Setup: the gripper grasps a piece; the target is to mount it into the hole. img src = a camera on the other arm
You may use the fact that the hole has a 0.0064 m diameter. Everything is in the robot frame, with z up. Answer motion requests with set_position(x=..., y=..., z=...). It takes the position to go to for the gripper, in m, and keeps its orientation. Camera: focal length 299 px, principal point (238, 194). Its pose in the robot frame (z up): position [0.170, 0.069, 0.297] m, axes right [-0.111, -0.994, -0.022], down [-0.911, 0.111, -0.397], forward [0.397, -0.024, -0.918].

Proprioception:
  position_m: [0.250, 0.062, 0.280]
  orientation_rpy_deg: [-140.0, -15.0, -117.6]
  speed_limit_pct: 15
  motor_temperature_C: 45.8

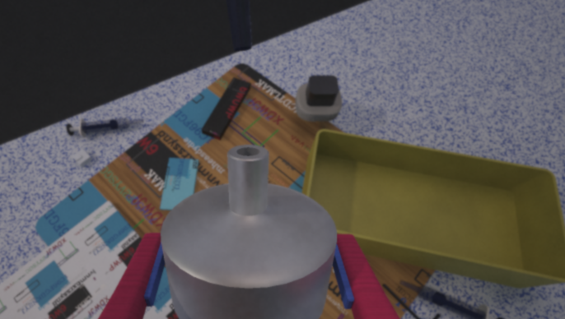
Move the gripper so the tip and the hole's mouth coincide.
set_position(x=0.234, y=0.063, z=0.260)
